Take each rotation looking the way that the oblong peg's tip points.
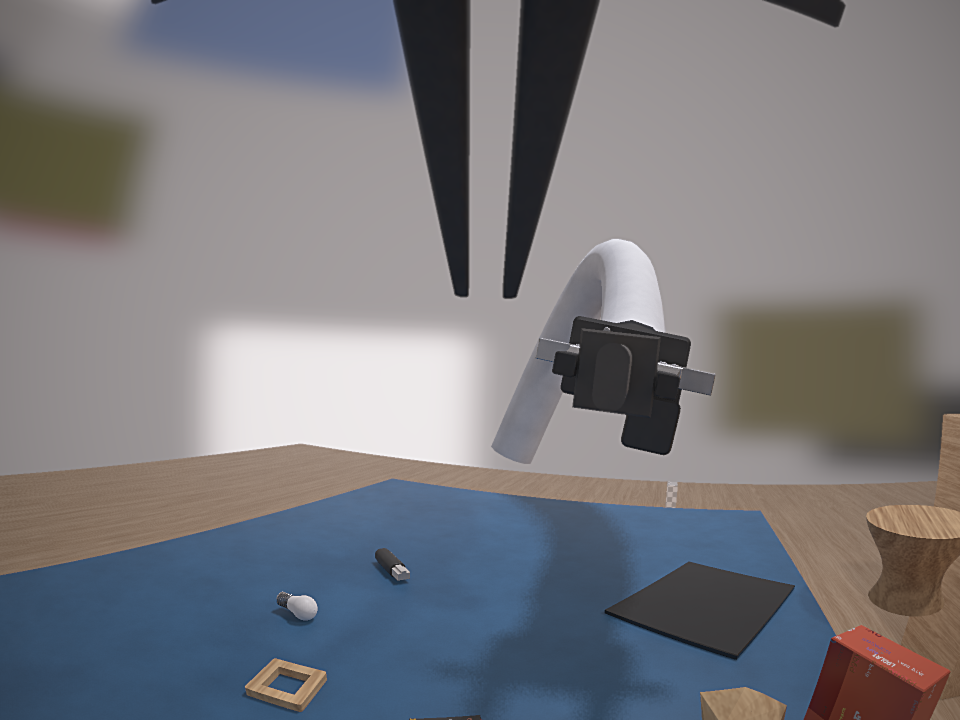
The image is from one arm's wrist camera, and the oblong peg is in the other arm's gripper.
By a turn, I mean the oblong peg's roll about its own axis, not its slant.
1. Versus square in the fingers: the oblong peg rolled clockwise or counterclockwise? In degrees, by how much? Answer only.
clockwise, 5°
